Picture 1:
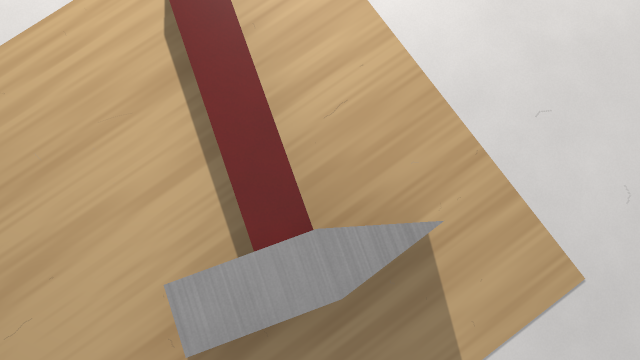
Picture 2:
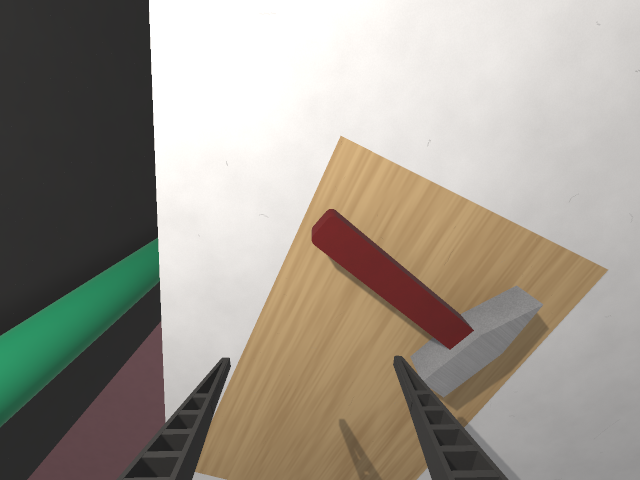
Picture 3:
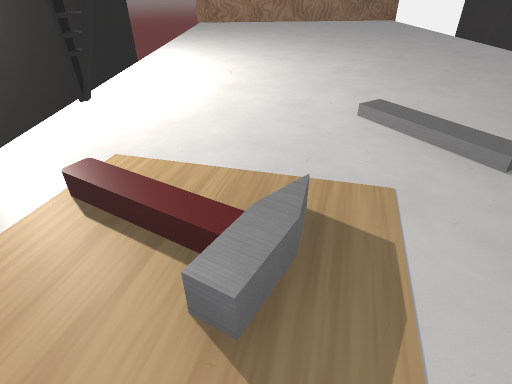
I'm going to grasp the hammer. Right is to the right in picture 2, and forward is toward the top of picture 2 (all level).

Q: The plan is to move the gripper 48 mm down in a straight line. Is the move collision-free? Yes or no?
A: Yes
